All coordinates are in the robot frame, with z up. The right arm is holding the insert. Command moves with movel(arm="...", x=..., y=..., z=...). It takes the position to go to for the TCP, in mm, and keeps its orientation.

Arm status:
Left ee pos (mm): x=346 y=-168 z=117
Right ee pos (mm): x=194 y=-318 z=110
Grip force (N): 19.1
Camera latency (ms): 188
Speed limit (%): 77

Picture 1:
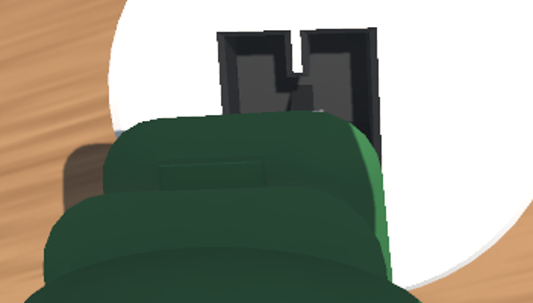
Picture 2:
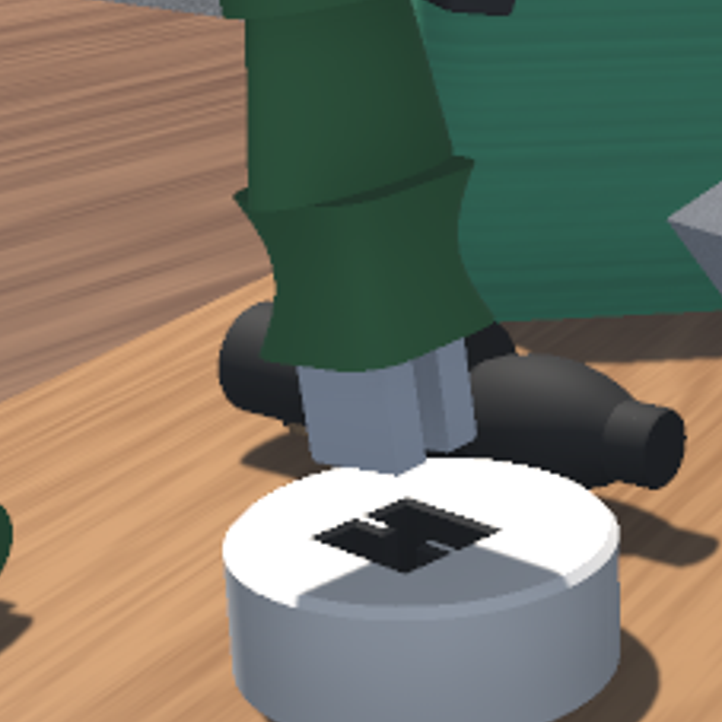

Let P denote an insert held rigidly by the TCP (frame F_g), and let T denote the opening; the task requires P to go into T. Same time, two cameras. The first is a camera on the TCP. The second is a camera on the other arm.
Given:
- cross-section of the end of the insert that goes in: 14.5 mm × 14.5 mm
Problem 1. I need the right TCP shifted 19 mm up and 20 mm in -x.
movel(arm="right", x=174, y=-318, z=129)
